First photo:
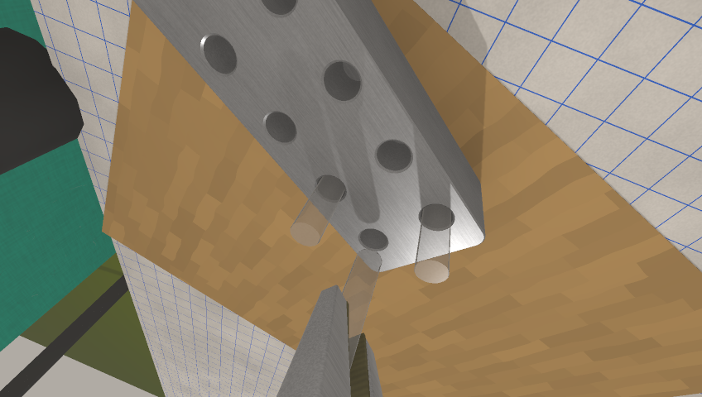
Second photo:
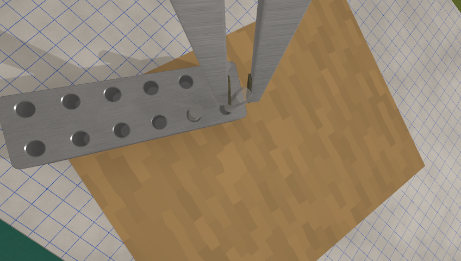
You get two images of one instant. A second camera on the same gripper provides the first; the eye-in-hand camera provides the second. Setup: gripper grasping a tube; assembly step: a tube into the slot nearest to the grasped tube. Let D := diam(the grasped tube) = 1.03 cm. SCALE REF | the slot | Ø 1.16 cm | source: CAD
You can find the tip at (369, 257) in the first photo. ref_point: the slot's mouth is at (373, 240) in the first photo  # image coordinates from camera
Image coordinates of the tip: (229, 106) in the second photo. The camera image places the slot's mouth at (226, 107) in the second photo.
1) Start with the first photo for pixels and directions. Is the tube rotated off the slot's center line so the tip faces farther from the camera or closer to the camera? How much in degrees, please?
farther, 2°
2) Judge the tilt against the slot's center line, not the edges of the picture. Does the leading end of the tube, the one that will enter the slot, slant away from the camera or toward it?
away
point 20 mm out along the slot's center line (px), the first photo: (361, 277)
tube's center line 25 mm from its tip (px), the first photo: (351, 309)
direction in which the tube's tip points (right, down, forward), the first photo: [0.29, -0.55, 0.78]
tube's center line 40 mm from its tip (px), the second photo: (241, 97)
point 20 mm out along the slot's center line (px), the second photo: (231, 104)
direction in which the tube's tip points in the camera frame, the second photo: [-0.20, 0.03, 0.98]
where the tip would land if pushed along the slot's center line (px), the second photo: (227, 107)
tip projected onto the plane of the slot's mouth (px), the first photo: (374, 242)
